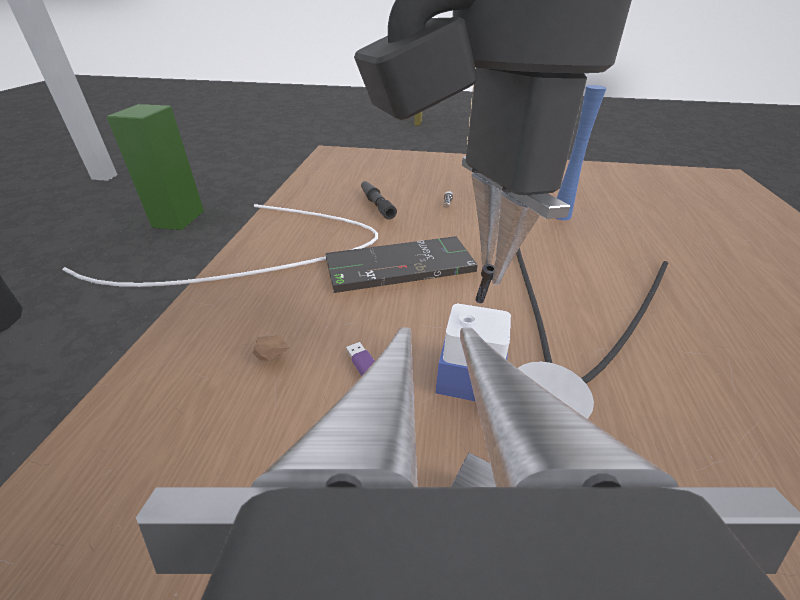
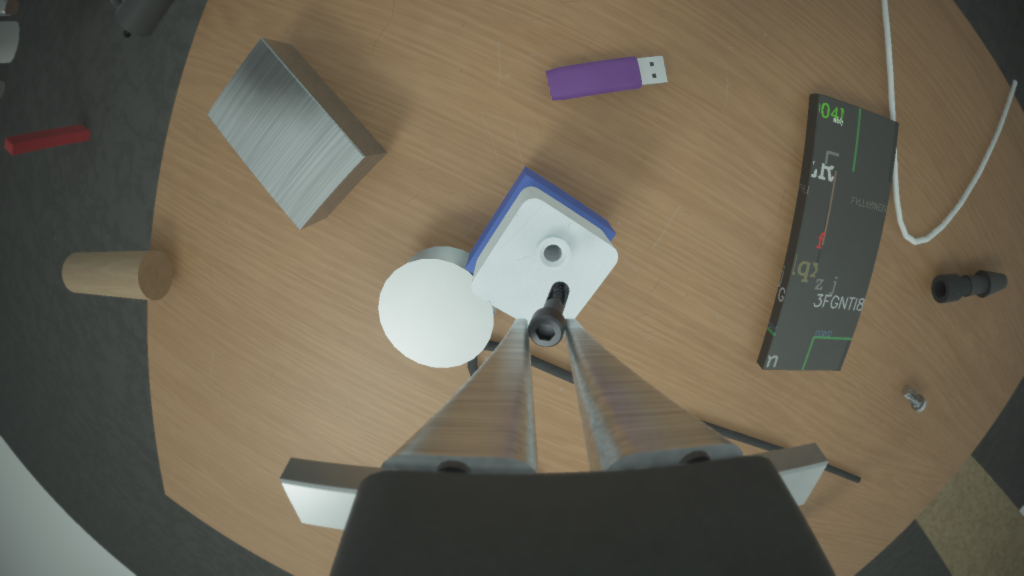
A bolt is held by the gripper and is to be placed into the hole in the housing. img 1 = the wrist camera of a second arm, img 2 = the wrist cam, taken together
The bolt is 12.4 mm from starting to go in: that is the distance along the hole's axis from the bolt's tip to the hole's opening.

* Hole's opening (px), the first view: (468, 318)
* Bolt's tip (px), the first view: (479, 300)
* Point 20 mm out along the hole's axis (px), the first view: (471, 293)
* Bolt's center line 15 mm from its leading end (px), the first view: (484, 284)
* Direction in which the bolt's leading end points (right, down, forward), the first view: [-0.10, 0.69, 0.72]
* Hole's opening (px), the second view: (553, 254)
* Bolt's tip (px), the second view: (560, 289)
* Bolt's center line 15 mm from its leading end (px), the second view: (553, 309)
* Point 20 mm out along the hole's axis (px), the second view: (559, 276)
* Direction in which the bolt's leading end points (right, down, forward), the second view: [0.24, -0.38, 0.90]
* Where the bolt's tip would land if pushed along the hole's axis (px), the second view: (556, 275)
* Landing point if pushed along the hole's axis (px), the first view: (477, 315)

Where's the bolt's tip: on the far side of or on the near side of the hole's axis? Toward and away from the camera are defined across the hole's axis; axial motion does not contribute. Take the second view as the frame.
Far side

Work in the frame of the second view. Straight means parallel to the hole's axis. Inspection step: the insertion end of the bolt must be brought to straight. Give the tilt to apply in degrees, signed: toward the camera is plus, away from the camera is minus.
4°

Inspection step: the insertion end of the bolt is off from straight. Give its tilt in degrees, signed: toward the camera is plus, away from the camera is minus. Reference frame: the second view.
-4°

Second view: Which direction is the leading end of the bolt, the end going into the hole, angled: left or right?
right

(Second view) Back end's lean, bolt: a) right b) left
b

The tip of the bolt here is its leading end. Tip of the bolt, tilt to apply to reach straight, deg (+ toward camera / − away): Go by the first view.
12°

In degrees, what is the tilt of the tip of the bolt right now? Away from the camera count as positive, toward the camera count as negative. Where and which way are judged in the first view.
+12°
